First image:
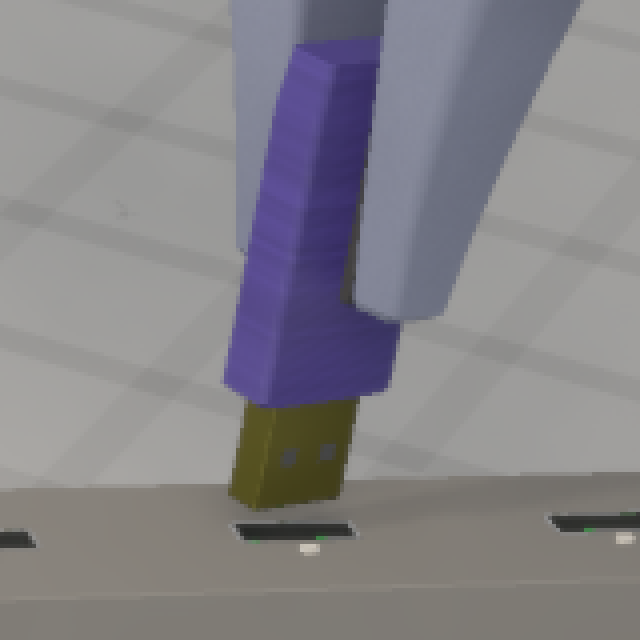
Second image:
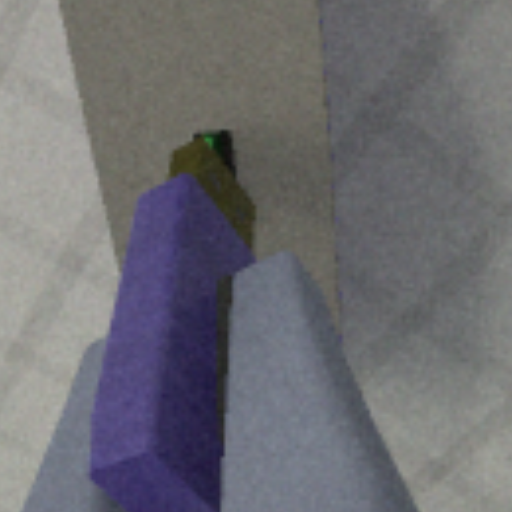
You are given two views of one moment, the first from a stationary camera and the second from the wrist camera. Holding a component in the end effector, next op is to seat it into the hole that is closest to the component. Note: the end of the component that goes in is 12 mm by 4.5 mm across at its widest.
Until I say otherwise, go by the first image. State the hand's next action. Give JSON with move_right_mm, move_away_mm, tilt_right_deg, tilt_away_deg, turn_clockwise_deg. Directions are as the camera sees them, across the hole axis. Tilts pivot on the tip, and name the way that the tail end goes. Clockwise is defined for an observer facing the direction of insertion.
{"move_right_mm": 1.5, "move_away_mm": 0.4, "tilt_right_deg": -6, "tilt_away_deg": 0, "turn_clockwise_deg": 25}
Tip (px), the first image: [283, 497]
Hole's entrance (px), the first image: [295, 531]
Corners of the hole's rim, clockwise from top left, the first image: [232, 524], [345, 521], [358, 538], [244, 541]
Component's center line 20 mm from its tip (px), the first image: [319, 316]
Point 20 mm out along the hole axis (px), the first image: [312, 349]
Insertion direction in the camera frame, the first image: [-0.05, 0.90, 0.43]
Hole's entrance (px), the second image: [217, 175]
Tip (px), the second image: [214, 178]
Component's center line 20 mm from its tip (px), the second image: [202, 287]
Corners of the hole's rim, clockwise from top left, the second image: [191, 133], [230, 129], [241, 215], [205, 218]
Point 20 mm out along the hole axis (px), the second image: [208, 264]
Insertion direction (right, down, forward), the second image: [0.07, -0.67, 0.74]
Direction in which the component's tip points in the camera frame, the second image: [0.08, -0.74, 0.67]
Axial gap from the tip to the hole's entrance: 4 mm
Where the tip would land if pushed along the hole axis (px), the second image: [216, 164]
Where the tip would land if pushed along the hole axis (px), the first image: [280, 531]

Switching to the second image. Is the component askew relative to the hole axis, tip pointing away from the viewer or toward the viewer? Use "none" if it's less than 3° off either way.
Toward

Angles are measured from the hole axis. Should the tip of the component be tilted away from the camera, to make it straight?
Yes

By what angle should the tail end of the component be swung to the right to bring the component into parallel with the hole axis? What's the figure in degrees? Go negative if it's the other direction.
0
